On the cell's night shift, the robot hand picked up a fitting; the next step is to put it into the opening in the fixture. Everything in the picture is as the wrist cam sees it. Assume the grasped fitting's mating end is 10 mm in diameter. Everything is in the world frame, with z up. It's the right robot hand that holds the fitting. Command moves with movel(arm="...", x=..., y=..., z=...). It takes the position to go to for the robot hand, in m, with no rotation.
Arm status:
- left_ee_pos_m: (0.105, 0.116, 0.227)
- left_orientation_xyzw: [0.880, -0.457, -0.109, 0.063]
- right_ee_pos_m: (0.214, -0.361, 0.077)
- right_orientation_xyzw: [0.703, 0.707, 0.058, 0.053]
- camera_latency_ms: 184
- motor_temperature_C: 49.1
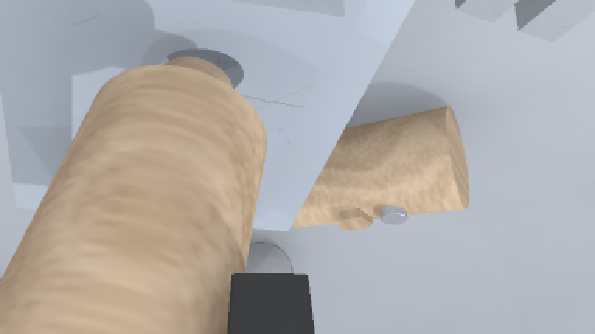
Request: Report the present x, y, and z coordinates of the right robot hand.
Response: (0.214, -0.361, 0.077)

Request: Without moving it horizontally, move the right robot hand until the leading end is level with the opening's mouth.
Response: movel(arm="right", x=0.214, y=-0.361, z=0.073)
